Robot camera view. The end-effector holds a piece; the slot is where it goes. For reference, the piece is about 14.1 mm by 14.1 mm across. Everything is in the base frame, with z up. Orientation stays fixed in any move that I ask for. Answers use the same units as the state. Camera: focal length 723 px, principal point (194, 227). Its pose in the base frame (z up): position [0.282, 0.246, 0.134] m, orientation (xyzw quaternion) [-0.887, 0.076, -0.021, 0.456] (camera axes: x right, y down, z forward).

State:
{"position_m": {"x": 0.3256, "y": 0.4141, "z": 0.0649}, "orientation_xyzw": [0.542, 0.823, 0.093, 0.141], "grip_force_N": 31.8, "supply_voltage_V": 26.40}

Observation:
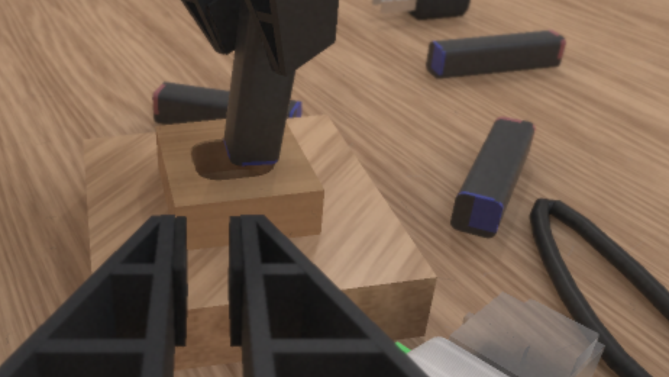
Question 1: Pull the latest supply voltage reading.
26.40 V
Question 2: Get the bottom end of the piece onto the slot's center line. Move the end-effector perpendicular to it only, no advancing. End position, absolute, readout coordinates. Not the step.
{"x": 0.3200, "y": 0.4138, "z": 0.0649}
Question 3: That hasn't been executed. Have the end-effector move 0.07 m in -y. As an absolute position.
{"x": 0.3256, "y": 0.3441, "z": 0.0649}
